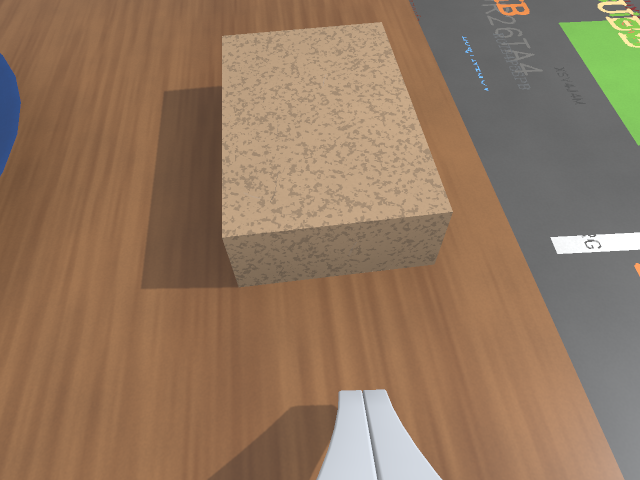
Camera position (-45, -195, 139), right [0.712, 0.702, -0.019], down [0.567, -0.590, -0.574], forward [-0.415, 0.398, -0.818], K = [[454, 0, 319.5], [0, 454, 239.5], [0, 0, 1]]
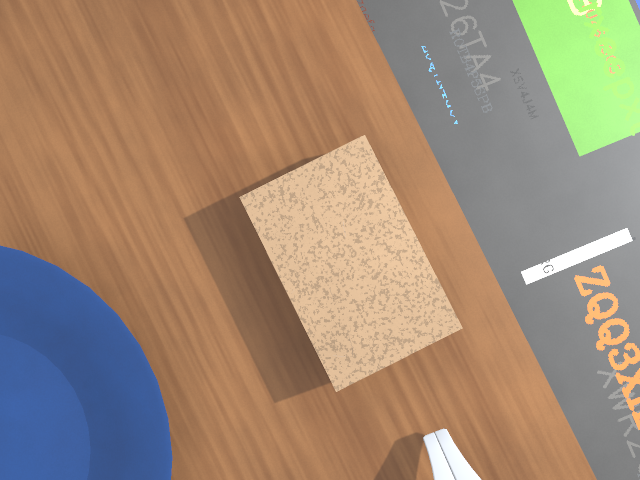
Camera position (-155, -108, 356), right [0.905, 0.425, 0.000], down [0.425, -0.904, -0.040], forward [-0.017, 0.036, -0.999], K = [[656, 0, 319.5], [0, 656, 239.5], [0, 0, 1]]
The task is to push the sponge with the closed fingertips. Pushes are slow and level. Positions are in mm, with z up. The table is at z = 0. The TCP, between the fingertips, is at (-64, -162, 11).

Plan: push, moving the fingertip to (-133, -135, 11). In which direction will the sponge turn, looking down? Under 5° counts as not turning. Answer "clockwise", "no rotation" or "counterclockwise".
clockwise

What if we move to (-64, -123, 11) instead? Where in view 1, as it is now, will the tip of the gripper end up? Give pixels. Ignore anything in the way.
(444, 305)

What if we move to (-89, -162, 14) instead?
(299, 332)

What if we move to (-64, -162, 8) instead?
(361, 399)
